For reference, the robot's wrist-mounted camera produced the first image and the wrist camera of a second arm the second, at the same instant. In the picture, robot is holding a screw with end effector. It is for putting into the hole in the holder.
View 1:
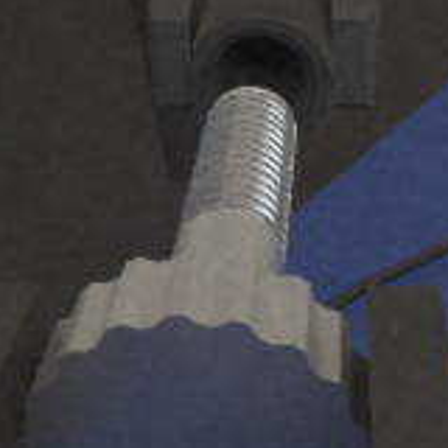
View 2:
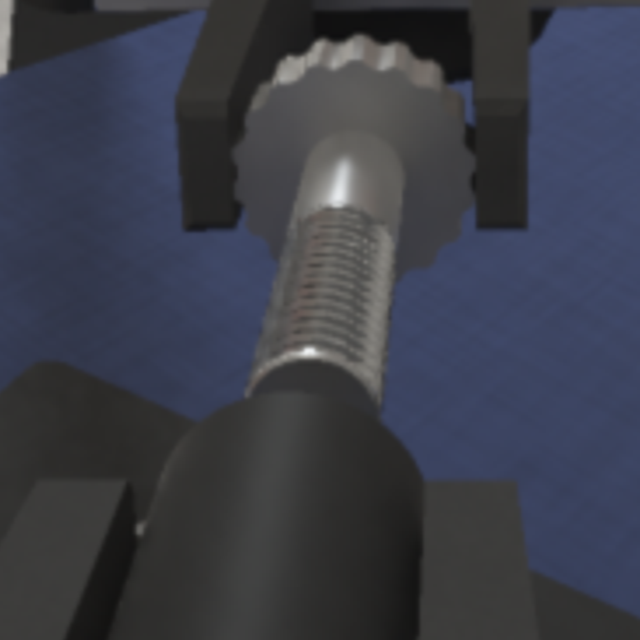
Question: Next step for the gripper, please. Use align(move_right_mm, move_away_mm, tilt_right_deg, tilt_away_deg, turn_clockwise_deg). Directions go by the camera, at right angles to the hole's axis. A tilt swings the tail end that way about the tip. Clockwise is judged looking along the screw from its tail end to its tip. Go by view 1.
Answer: align(0.0, 0.0, 0, 0, 0)
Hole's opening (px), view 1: (258, 84)
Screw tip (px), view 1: (251, 126)
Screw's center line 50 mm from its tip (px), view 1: (201, 420)
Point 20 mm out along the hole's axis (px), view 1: (245, 159)
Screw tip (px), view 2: (311, 416)
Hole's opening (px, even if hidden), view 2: (294, 510)
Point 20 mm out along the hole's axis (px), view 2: (320, 362)
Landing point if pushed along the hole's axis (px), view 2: (294, 510)
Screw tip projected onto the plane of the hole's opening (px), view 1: (258, 84)
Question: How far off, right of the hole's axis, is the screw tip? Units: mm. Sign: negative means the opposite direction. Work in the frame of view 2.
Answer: 0.0
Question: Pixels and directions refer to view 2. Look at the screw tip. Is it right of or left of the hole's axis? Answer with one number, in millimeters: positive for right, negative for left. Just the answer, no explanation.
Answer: 0.0
